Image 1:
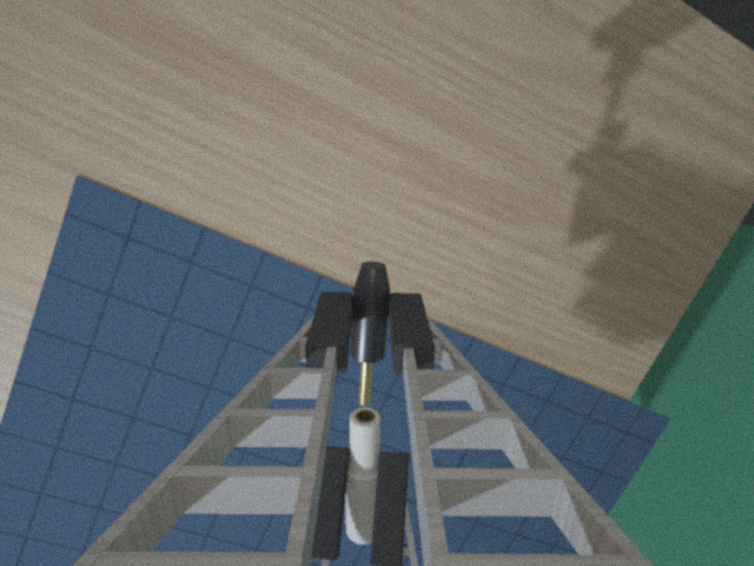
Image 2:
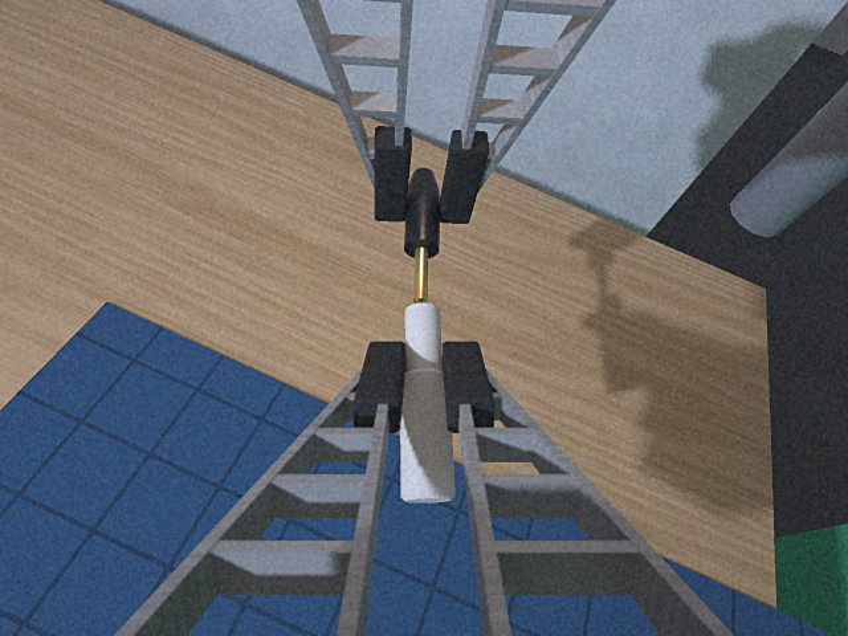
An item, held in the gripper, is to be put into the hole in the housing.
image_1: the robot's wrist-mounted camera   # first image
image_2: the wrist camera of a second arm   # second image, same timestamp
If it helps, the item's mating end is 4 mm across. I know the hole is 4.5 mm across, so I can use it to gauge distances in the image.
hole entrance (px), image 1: (365, 416)
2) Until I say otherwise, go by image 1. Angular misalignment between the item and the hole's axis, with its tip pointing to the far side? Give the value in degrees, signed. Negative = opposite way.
0
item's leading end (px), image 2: (420, 303)
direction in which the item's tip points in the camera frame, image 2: [-0.02, 0.90, -0.43]
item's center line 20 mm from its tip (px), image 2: (421, 243)
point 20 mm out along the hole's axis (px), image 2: (420, 248)
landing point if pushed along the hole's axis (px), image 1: (364, 411)
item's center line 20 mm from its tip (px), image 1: (368, 348)
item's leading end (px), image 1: (364, 403)
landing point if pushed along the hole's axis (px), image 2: (420, 313)
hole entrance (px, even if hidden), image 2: (422, 309)
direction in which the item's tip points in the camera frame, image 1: [-0.07, 0.93, 0.37]
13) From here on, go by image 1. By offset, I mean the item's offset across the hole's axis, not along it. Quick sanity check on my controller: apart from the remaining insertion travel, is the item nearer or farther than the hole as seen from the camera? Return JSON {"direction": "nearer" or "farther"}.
{"direction": "farther"}
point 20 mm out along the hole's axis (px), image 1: (365, 361)
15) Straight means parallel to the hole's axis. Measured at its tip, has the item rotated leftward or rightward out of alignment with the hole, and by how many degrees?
Leftward, 3°
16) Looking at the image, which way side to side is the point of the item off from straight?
Left
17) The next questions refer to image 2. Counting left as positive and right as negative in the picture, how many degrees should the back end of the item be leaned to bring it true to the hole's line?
3°
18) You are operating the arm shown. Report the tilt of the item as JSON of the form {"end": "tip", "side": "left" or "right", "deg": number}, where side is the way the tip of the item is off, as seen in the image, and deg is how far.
{"end": "tip", "side": "left", "deg": 3}
